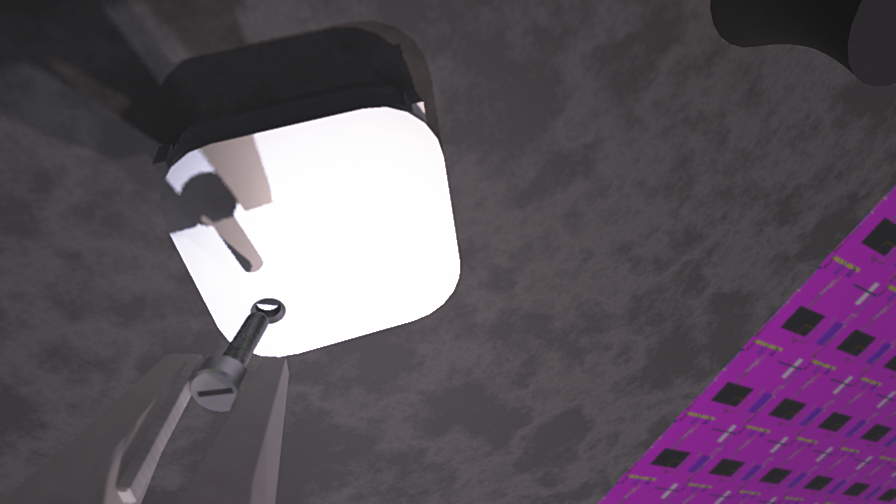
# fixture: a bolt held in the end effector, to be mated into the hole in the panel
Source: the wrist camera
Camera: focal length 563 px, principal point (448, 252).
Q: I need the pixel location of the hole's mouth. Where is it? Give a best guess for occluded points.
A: (268, 311)

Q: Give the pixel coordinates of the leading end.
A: (257, 320)

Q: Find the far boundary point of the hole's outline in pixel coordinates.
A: (268, 320)

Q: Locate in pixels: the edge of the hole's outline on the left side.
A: (255, 311)

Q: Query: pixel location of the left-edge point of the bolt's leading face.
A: (246, 319)

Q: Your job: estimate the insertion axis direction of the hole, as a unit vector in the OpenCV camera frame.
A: [-0.26, -0.54, 0.80]

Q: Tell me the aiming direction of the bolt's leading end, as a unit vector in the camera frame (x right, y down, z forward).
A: [0.02, -0.44, 0.90]

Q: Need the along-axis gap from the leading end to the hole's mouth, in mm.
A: 12.6 mm

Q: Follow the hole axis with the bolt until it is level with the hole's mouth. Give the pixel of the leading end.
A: (258, 291)

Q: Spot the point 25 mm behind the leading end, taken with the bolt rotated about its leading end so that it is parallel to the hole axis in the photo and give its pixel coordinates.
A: (256, 394)

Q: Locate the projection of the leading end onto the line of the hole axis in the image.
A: (268, 341)

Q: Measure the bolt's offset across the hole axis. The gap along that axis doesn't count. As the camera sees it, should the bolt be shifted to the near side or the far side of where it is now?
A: the far side

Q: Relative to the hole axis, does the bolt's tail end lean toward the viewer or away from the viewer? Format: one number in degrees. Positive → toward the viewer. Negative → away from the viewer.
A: 6

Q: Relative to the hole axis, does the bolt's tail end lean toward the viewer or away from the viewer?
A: Toward
